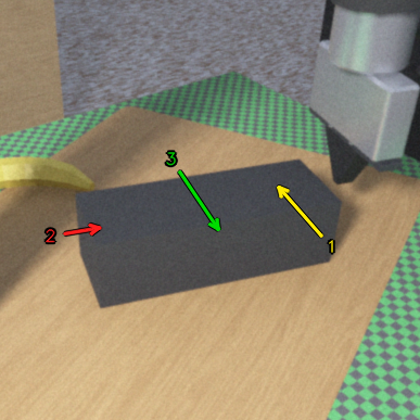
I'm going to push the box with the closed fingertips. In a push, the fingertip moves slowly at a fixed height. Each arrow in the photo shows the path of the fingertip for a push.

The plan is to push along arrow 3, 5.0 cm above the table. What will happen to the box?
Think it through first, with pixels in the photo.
The push goes from (179, 171) to (218, 229).
In the photo, it goes mostly down.
The center of mass is at (206, 228). Projected to the push's height, it's at (207, 212).
The push's line passes through the center of mass.
Pushing down, through the center of mass, slides it with almost no turn.
Answer: It slides along with almost no turn.
